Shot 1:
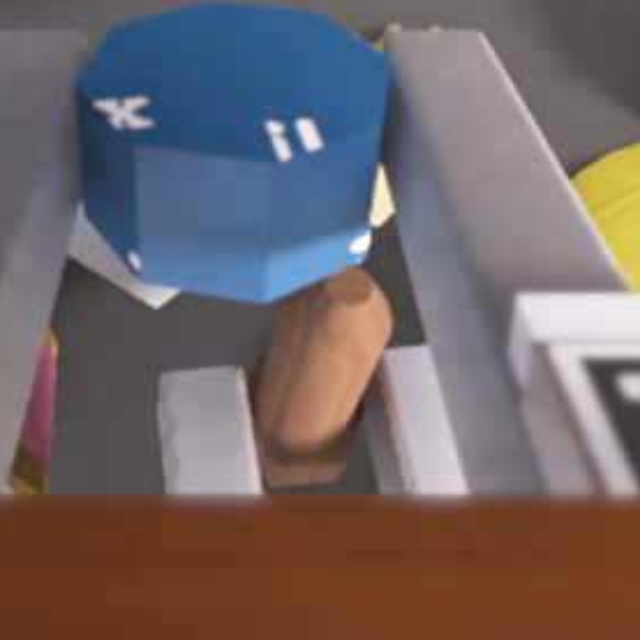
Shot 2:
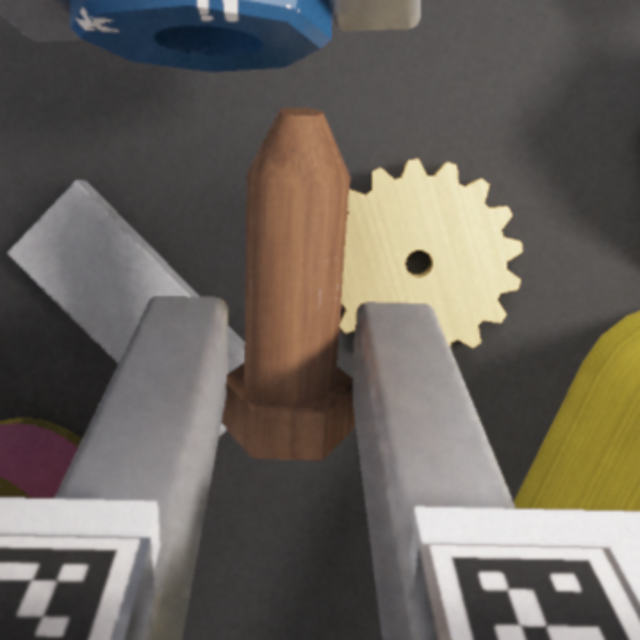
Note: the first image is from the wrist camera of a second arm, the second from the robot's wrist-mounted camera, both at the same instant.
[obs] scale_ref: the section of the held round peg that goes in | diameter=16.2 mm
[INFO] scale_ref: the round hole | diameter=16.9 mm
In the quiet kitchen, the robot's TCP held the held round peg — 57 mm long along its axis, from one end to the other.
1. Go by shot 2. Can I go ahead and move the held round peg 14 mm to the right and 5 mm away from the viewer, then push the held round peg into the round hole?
No. That move goes the wrong way. Tilt the held round peg's back end 21.3 degrees toward the viewer, pivoting on its leading end. Move the held round peg 14 mm to the left and 5 mm away from the viewer. Then slide it straight in.
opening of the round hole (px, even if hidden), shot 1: [243, 214]
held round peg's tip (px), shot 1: [349, 285]
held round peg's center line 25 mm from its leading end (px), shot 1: [321, 357]
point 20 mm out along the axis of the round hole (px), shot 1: [239, 322]
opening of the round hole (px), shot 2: [208, 41]
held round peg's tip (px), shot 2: [301, 111]
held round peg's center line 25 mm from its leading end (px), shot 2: [294, 266]
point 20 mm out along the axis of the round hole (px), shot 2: [206, 172]
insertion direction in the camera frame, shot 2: [0.03, -1.00, -0.09]
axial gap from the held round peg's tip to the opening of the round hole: 11 mm
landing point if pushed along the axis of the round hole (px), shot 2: [303, 37]
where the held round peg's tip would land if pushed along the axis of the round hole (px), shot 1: [355, 224]
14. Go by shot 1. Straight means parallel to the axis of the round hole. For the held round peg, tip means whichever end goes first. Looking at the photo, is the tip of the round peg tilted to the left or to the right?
To the right.
